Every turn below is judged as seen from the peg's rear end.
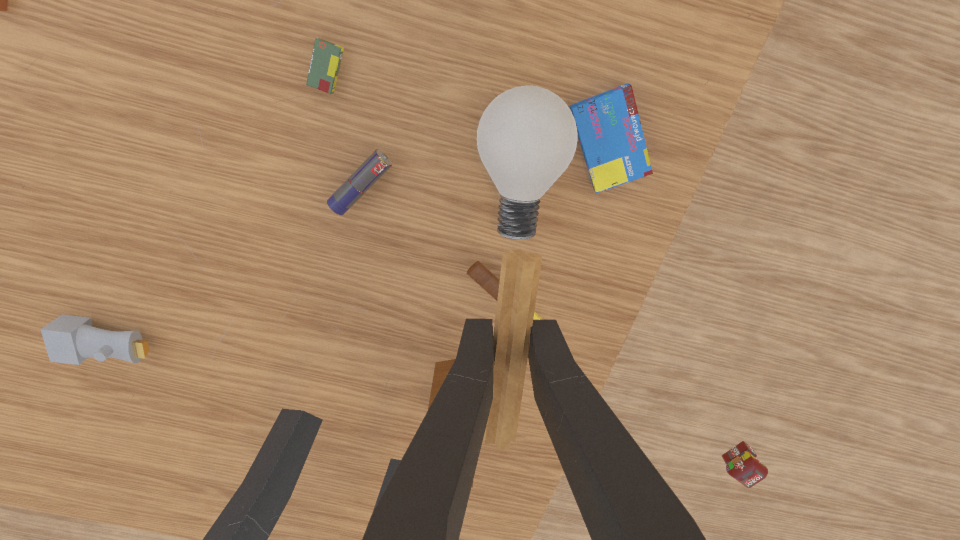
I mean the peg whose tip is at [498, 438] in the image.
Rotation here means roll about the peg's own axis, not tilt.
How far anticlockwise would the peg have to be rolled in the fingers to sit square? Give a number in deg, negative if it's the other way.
-17
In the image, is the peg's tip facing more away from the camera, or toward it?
Away
